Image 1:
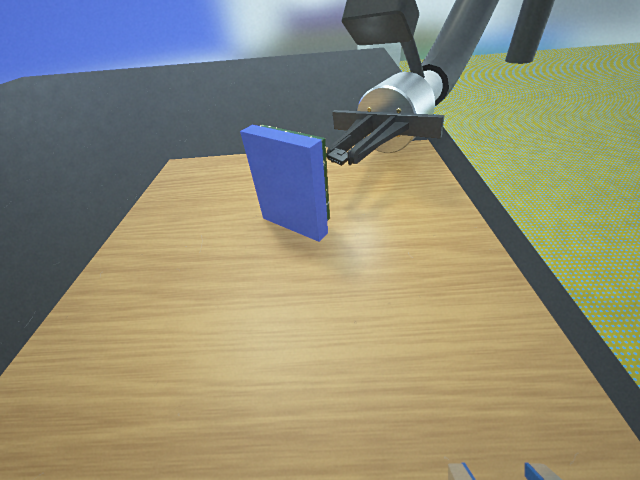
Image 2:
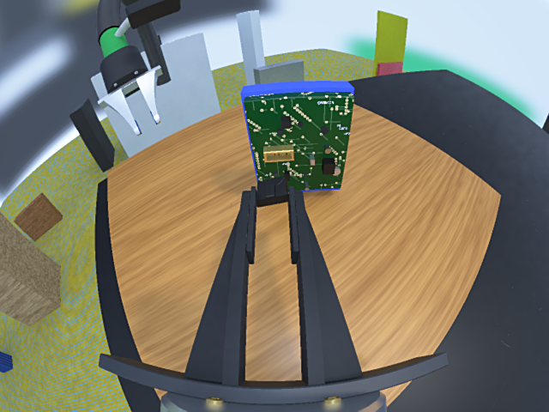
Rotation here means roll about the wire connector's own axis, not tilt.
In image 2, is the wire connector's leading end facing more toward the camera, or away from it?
Away

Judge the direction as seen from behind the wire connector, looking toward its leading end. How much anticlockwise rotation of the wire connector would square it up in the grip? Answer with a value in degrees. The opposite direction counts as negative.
-16.2

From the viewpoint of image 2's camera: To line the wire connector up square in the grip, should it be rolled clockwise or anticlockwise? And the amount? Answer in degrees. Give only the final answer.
Clockwise, 16.2°

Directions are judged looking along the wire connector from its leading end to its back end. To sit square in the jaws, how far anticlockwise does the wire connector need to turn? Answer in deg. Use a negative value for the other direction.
16.2
